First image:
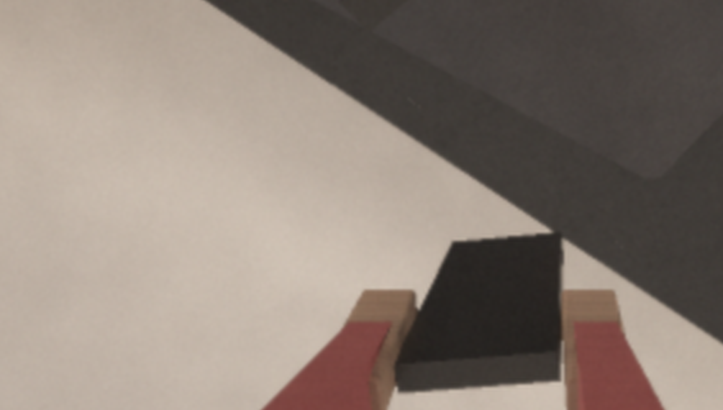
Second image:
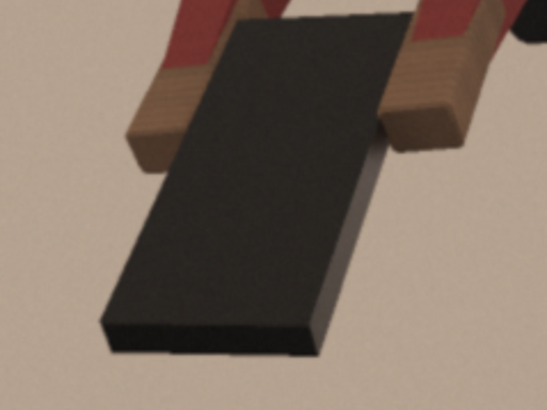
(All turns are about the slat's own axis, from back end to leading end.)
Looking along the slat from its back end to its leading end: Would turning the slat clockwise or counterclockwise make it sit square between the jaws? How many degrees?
clockwise, 6.1°
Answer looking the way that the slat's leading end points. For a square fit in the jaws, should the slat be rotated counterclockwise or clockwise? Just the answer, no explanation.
clockwise
